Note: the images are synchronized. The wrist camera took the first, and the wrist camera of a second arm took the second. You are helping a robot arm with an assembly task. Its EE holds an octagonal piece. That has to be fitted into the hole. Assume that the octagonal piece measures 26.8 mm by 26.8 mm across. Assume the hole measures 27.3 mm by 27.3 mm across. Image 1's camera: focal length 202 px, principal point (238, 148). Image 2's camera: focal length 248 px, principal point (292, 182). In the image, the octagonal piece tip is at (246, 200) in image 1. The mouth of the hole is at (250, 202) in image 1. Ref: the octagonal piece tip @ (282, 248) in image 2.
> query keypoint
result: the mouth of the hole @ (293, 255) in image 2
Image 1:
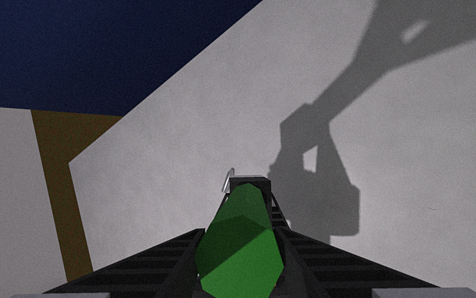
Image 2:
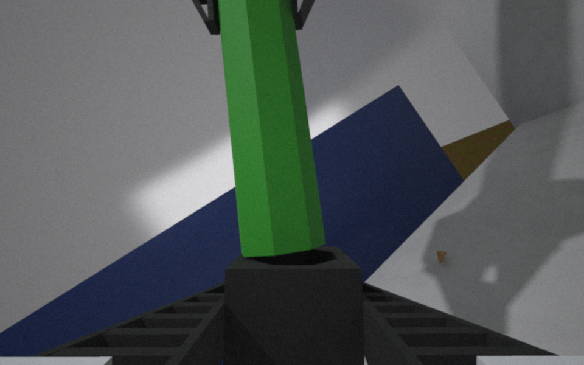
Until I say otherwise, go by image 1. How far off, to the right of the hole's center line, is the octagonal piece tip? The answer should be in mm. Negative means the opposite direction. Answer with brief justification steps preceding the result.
Tip at (246, 200), hole at (250, 202)
Gap along the axis ≈ 1.9 mm
Pushed straight in, it lands at (246, 199)
Its miss has a component of 4.2 px left
Scale that way ≈ 1.18 px/mm
Offset = 4.2 / 1.18 = 3.6 mm
=> -3.6
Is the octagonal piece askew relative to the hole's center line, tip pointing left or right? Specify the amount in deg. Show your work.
Tip at (246, 200)
50 mm back along its center line: (244, 216)
If it were straight, that would be at (254, 219)
The difference has a component of 10.2 px left
At about 1.69 px/mm, that's 10.2 / 1.69 = 6.0 mm
Its tail end leans asin(6.0 / 50) = 7° that way, so its tip points right
=> right, 7°
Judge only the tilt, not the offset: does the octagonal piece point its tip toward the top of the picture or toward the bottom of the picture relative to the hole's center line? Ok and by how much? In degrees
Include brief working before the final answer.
Tip at (246, 200)
50 mm back along its center line: (244, 216)
If it were straight, that would be at (254, 219)
The difference has a component of 3.5 px toward the top of the picture
At about 1.72 px/mm, that's 3.5 / 1.72 = 2.0 mm
Its tail end leans asin(2.0 / 50) = 2° that way, so its tip points toward the bottom of the picture
=> down, 2°
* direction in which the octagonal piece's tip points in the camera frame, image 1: [0.07, 0.07, 1.00]
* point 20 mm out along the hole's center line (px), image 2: (292, 194)
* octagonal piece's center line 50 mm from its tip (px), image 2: (266, 109)
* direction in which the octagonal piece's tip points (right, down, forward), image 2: [0.12, 0.98, -0.14]
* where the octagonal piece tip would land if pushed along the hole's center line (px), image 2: (282, 254)
